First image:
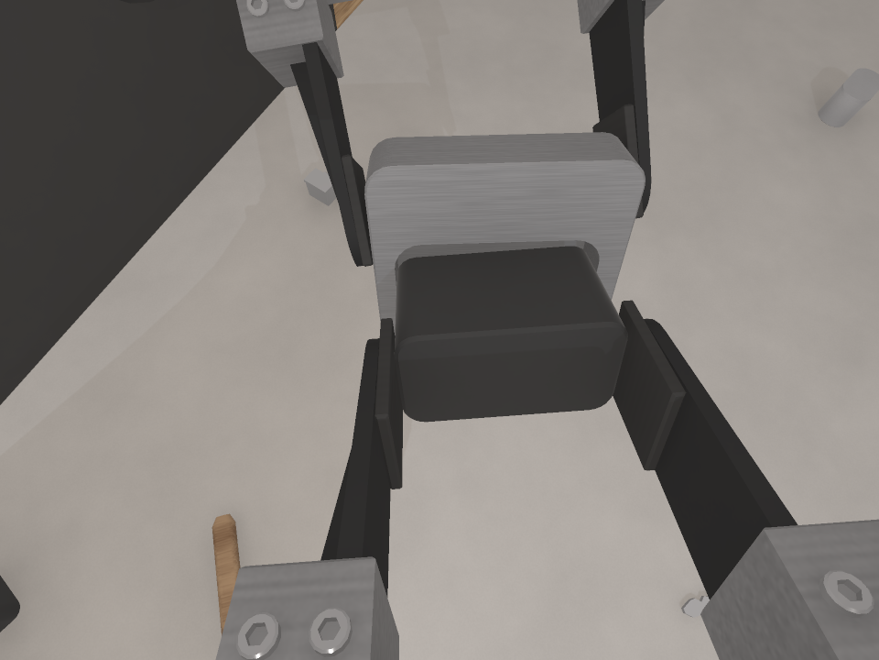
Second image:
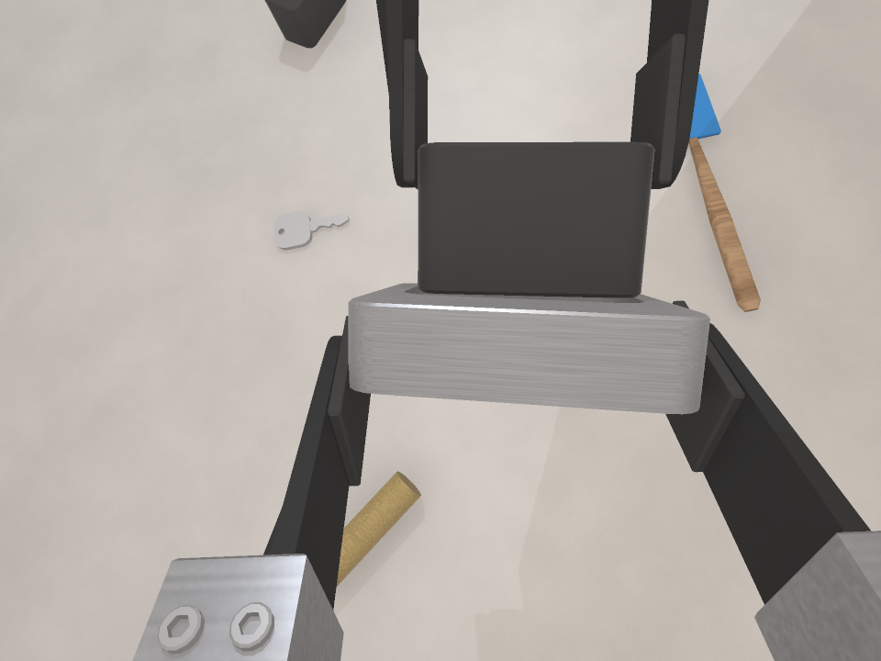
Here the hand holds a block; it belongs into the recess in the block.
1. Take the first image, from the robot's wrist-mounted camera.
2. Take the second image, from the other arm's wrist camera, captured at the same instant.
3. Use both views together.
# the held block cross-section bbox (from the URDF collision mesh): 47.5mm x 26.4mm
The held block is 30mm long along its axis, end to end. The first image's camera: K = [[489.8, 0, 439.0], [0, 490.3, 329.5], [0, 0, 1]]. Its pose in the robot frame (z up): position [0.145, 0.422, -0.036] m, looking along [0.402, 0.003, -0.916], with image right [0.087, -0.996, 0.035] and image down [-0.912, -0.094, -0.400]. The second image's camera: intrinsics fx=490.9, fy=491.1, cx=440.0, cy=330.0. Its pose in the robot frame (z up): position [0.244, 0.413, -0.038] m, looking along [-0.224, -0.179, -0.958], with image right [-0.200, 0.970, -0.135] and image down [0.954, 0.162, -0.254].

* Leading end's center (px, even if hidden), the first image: x=491, y=294
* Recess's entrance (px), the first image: x=495, y=291
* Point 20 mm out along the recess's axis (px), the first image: x=505, y=345
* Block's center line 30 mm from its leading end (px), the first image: x=509, y=377
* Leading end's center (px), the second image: x=523, y=288
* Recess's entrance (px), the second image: x=519, y=292
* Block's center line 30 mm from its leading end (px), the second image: x=530, y=153
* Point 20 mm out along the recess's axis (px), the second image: x=524, y=204
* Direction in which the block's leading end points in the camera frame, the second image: [-0.01, 0.98, 0.20]
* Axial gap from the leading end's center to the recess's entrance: 0.9 mm
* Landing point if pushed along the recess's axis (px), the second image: x=523, y=293
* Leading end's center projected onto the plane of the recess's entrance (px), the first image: x=491, y=291
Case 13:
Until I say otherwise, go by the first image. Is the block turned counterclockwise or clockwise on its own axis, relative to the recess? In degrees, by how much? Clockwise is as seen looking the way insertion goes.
Counterclockwise, 2°
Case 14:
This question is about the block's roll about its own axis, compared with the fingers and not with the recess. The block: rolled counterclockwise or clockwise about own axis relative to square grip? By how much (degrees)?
0°
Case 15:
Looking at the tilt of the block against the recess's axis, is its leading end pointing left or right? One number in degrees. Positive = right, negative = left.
-1
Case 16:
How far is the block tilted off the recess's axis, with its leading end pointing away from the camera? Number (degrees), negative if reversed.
+2
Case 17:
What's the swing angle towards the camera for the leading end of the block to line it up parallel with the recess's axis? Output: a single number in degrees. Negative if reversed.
+2
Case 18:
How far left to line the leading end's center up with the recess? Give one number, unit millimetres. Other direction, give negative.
-0.9
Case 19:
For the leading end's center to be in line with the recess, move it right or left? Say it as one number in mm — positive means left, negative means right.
-0.9
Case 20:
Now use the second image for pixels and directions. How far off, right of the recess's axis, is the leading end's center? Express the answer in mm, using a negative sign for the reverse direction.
+1.0
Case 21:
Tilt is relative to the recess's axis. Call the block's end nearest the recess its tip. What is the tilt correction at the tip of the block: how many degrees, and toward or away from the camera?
2° toward the camera
